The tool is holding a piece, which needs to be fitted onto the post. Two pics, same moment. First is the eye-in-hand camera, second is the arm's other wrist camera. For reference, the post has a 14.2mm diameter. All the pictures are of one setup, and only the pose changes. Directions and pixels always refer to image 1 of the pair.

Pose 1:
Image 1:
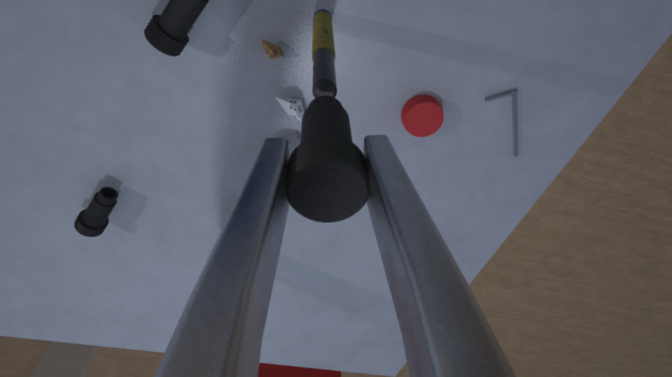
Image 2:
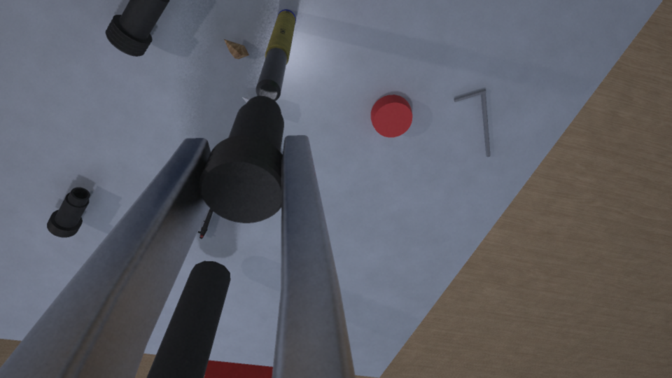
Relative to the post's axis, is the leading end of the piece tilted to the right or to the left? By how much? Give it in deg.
0.0°

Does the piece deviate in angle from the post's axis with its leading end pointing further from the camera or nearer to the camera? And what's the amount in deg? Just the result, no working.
0.0°

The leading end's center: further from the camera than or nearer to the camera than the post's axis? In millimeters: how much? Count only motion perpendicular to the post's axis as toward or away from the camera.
0.0 mm

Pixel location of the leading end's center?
(325, 112)

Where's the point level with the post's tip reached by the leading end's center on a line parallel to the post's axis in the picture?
(324, 92)

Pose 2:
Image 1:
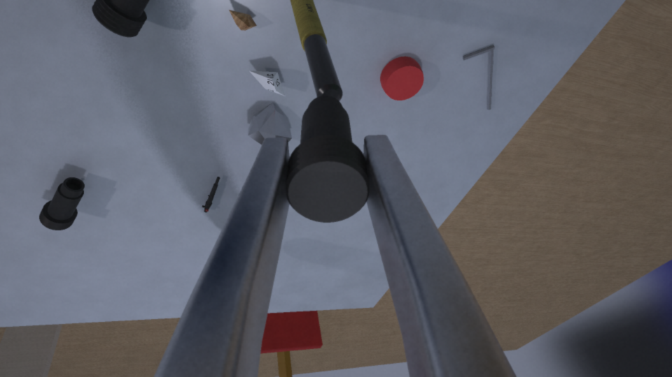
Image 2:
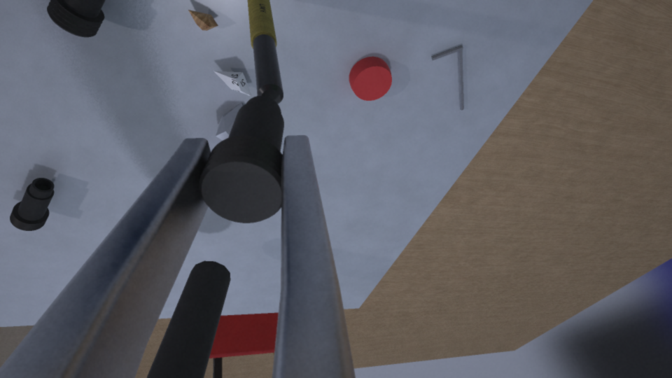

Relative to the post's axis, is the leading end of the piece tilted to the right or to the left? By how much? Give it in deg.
5.9° right

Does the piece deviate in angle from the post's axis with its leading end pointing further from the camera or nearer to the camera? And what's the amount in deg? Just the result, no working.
12.6° further

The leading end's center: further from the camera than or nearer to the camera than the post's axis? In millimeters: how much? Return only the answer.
1.2 mm nearer

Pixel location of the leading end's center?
(325, 112)

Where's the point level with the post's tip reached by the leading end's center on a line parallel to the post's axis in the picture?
(321, 98)

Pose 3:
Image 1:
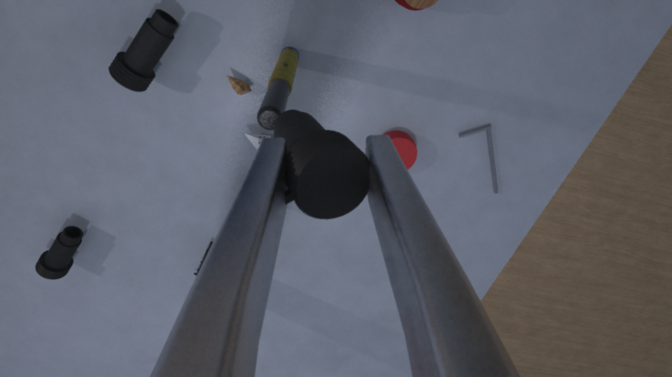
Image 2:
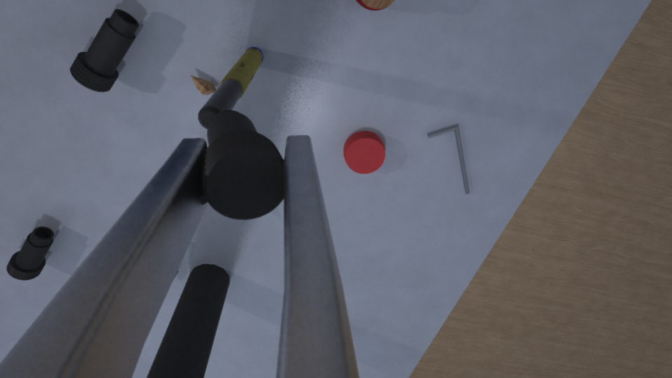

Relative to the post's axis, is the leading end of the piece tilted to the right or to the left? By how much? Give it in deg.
16.3° left

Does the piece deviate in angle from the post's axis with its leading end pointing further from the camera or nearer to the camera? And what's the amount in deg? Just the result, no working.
7.5° further

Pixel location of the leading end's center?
(291, 127)

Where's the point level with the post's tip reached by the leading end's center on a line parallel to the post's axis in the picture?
(293, 119)
